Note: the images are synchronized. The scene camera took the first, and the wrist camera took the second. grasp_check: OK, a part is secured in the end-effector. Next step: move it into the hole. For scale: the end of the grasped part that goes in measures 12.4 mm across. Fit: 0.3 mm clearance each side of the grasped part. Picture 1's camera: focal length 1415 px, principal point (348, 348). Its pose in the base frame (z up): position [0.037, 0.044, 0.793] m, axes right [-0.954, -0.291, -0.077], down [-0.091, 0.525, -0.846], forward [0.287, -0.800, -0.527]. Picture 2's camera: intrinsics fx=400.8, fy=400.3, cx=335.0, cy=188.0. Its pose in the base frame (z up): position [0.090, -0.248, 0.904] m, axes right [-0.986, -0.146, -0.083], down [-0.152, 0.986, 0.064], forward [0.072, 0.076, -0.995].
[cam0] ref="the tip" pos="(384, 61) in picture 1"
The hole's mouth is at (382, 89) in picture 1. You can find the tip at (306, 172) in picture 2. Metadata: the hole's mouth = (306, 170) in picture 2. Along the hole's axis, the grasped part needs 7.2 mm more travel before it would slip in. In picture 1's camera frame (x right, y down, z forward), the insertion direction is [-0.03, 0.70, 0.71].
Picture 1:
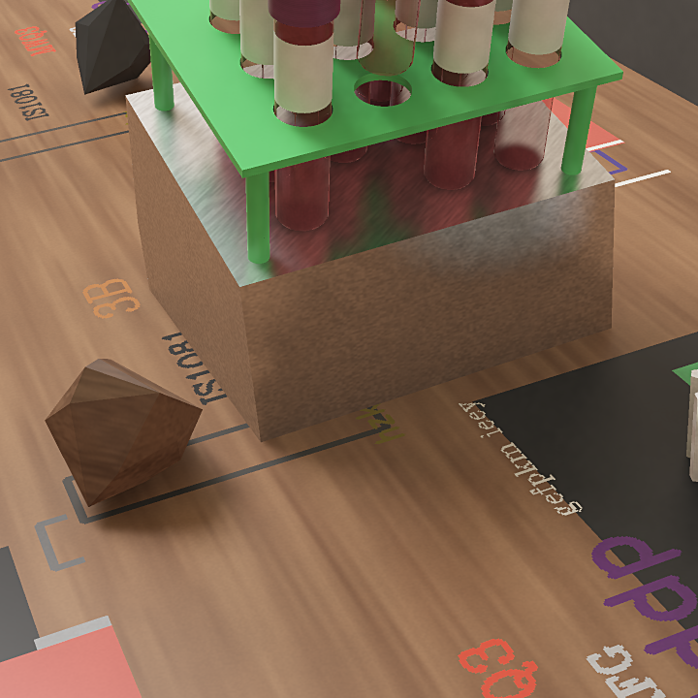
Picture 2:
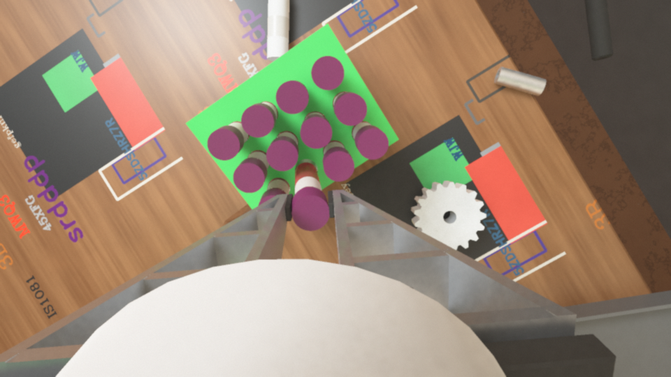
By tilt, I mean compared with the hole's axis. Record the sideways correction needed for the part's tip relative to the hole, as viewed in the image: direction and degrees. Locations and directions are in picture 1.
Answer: Right, 2°
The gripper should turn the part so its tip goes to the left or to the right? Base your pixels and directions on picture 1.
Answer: So the tip goes to the right.
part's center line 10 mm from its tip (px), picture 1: (388, 21)
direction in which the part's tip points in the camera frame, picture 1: [-0.07, 0.70, 0.71]
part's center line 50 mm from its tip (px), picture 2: (309, 199)
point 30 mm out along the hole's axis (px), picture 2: (305, 184)
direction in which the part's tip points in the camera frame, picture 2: [-0.10, -0.27, 0.96]
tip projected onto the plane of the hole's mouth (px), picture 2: (306, 169)
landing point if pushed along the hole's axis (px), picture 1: (383, 88)
